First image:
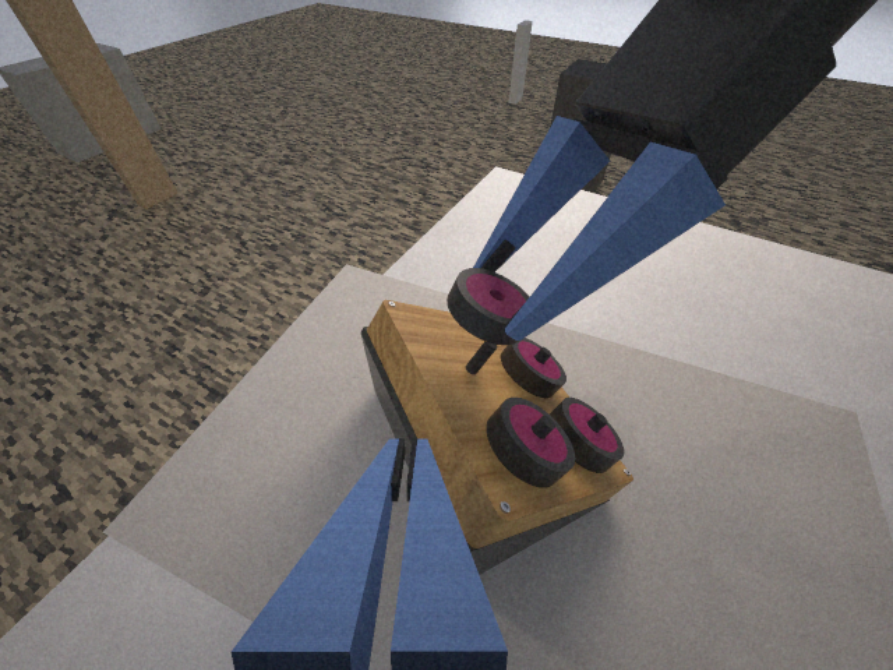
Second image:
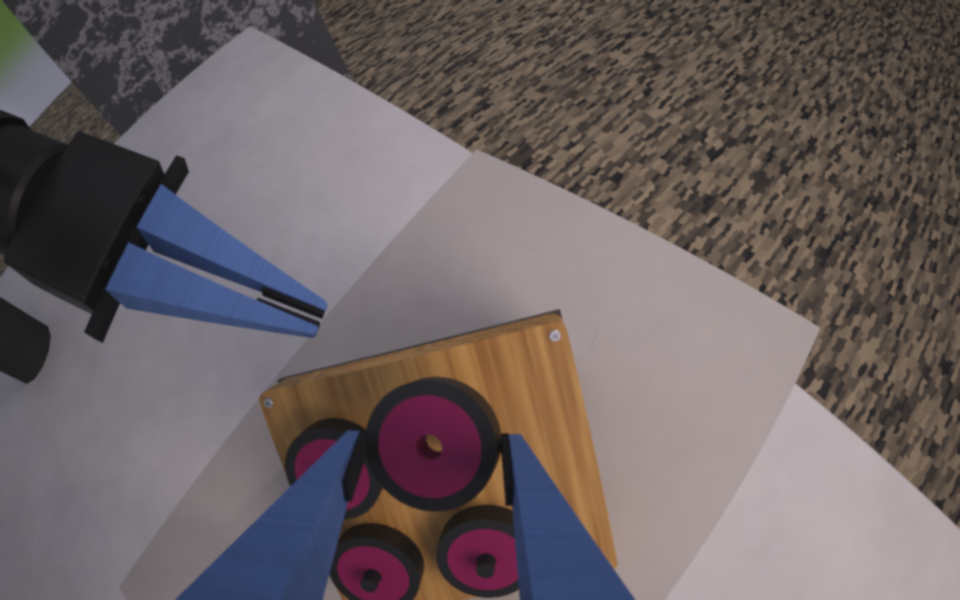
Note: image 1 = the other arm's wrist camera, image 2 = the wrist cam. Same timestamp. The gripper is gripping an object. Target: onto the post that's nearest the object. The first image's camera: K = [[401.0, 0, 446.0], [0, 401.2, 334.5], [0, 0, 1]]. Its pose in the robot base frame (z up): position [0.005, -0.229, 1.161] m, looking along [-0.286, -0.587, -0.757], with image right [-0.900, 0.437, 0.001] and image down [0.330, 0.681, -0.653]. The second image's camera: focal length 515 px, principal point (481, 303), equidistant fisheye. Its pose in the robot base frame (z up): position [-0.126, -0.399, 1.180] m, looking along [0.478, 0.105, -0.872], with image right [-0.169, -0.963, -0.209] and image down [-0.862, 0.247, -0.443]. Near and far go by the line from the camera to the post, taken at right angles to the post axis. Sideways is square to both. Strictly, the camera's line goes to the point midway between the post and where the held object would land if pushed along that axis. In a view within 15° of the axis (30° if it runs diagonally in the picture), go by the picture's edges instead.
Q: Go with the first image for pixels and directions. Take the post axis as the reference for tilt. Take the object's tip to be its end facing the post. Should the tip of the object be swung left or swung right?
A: It should be swung left.
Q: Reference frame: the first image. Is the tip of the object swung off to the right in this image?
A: Yes.
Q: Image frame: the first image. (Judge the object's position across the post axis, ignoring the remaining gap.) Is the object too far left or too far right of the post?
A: left
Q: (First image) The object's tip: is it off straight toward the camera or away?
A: Away, by 11°.
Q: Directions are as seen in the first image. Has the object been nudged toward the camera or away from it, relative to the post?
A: Toward it
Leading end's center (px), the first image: (485, 315)
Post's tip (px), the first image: (491, 343)
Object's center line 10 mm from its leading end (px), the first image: (493, 301)
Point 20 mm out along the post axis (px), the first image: (512, 318)
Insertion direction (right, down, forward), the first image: [-0.52, 0.72, 0.46]
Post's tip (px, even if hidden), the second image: (449, 462)
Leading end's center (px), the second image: (438, 439)
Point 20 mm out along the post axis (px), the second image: (442, 485)
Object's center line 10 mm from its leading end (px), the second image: (431, 445)
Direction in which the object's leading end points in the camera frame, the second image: [0.16, 0.05, 0.99]
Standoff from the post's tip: 16.1 mm
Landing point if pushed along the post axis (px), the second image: (445, 423)
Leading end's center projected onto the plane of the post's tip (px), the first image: (469, 337)
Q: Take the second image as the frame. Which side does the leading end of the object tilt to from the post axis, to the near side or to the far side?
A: Far side
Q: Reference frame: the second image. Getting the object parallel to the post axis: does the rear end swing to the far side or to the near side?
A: Far side
